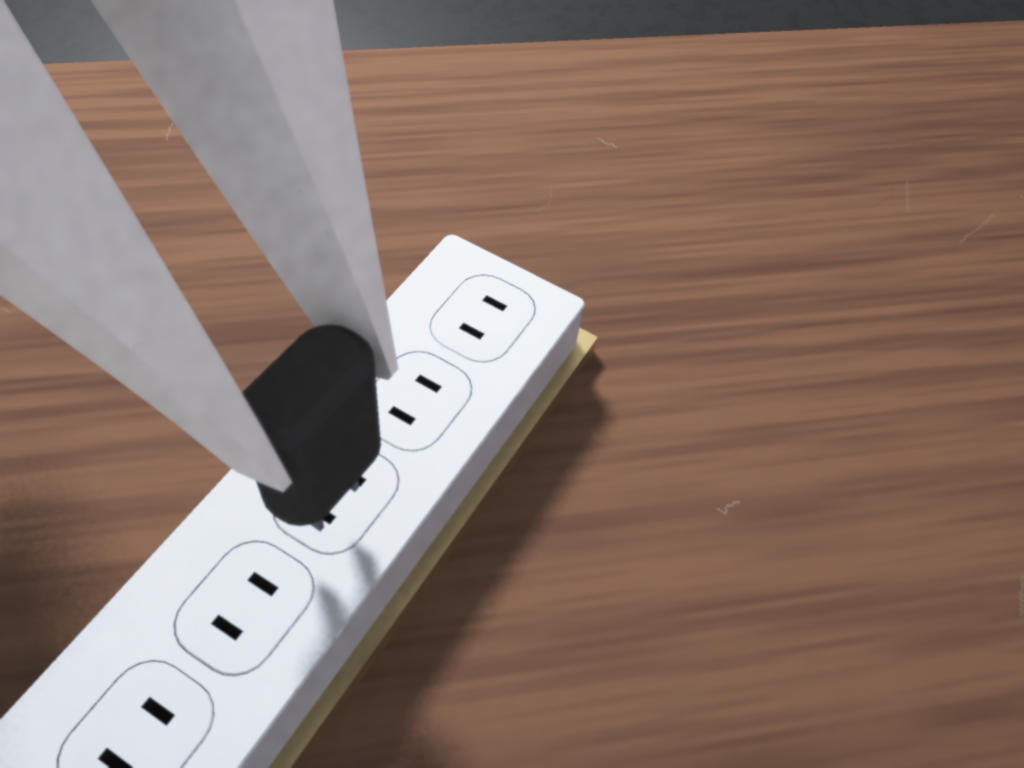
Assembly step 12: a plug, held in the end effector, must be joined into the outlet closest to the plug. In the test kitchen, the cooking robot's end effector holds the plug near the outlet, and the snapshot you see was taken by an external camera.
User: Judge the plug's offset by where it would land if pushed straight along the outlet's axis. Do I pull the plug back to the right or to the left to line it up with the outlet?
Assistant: right
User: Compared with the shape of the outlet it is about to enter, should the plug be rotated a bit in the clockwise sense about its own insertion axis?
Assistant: No
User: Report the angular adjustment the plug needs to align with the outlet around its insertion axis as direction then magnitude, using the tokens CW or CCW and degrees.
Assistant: CCW 3
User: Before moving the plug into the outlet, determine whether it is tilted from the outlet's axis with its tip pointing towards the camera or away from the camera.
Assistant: away
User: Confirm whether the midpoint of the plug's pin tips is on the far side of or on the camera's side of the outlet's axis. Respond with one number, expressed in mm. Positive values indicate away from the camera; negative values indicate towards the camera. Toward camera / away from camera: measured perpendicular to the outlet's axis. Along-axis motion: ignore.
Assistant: -8.3
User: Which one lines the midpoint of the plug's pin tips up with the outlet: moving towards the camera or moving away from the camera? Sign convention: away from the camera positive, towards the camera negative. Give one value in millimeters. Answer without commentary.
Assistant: 8.3
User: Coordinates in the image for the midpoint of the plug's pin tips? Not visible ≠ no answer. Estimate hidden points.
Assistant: [329, 503]
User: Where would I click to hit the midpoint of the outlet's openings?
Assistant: [336, 494]
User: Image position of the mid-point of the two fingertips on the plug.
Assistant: [322, 425]
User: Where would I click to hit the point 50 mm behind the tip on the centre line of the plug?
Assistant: [307, 392]
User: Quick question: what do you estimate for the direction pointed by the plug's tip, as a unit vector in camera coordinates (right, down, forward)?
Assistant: [-0.08, 0.54, 0.84]
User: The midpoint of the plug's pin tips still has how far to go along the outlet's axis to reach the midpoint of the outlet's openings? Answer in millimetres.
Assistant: 11.9 mm
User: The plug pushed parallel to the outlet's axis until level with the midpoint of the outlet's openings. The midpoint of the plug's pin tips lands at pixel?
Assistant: [334, 525]
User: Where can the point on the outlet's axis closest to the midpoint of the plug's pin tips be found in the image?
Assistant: [332, 471]
